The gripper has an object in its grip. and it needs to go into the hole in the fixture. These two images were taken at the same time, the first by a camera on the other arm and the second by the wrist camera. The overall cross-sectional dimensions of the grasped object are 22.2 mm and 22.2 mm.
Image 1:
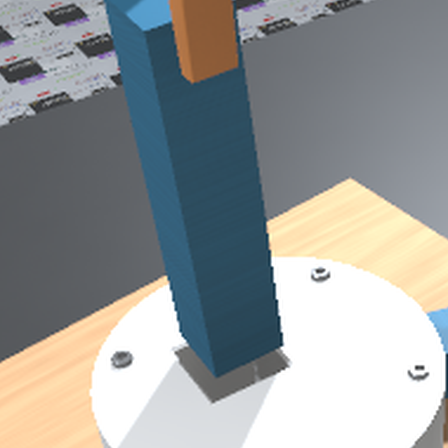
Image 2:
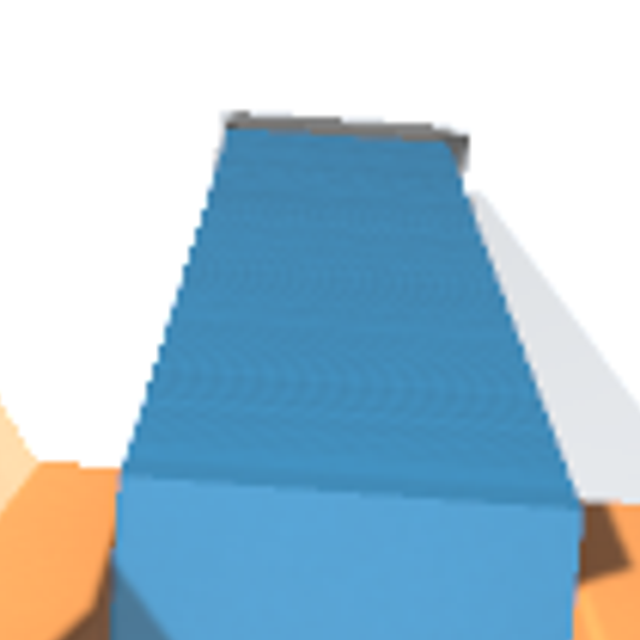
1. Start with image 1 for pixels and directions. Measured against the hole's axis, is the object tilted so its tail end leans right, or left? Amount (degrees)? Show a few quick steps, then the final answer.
Tip at [231, 340]
50 mm back along its center line: [205, 200]
If it were straight, that would be at [212, 198]
The difference has a component of 6.7 px left
At about 3.9 px/mm, that's 6.7 / 3.9 = 1.7 mm
Its tail end leans asin(1.7 / 50) = 2° that way, so its tip points right
Answer: Left, 2 degrees
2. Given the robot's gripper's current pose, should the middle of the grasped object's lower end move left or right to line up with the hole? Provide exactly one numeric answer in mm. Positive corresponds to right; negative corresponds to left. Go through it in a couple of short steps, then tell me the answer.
Tip at [231, 340], hole at [231, 357]
Gap along the axis ≈ 5.0 mm
Pushed straight in, it lands at [233, 352]
Its miss has a component of 2.9 px right
Scale that way ≈ 3.45 px/mm
Offset = 2.9 / 3.45 = 0.8 mm
Answer: -0.8
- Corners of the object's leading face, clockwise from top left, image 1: [180, 335], [246, 304], [284, 345], [216, 378]
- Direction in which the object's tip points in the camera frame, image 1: [0.06, 0.72, 0.70]
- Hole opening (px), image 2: [340, 250]
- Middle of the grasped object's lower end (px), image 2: [330, 244]
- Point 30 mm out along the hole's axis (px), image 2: [345, 312]
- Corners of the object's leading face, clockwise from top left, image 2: [227, 128], [448, 143], [431, 360], [214, 344]
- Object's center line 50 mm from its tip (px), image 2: [331, 385]
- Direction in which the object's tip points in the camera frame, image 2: [0.04, -0.13, 0.99]
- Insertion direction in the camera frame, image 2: [0.03, -0.10, 0.99]
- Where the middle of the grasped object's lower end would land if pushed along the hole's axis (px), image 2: [329, 236]
